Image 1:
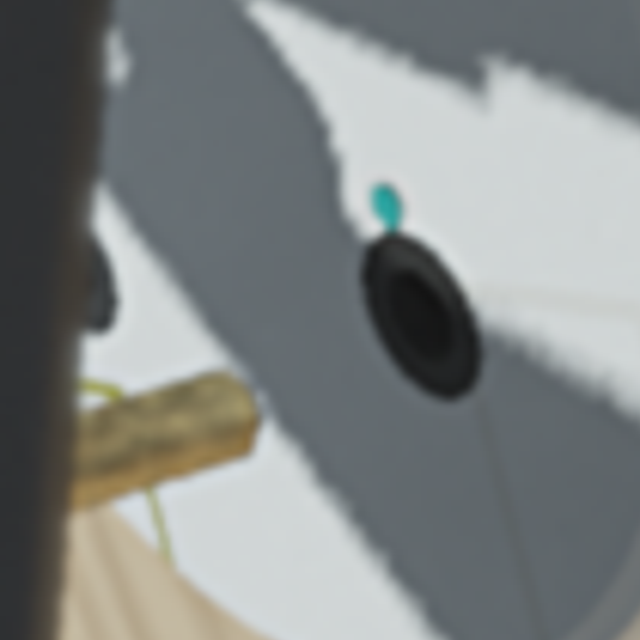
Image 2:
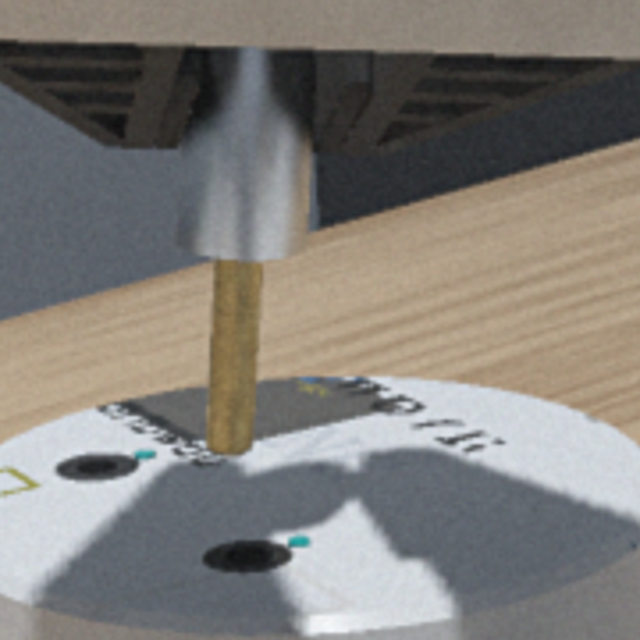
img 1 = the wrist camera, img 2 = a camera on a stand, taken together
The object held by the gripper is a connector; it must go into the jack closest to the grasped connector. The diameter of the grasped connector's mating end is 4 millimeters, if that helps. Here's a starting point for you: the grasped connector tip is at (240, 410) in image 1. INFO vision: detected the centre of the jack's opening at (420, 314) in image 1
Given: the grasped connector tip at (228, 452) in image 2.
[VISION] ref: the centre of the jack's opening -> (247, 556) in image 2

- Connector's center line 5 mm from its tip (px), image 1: (140, 441)
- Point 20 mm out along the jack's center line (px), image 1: (23, 478)
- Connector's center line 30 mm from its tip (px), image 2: (247, 99)
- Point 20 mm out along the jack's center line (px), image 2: (234, 328)
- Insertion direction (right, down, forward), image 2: [0.08, 0.96, 0.26]
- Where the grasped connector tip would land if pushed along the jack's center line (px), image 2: (235, 557)
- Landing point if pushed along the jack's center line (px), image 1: (421, 335)
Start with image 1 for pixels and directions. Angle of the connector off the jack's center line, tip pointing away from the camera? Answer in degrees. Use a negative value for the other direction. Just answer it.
+4
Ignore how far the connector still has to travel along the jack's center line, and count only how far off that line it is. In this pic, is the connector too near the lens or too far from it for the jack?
Too far
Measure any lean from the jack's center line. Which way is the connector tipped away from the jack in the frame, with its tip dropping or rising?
dropping
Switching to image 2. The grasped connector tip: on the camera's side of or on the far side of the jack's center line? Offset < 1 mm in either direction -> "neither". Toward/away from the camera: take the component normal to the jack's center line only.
neither
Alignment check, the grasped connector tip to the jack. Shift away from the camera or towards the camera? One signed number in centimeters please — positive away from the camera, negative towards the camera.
+0.01
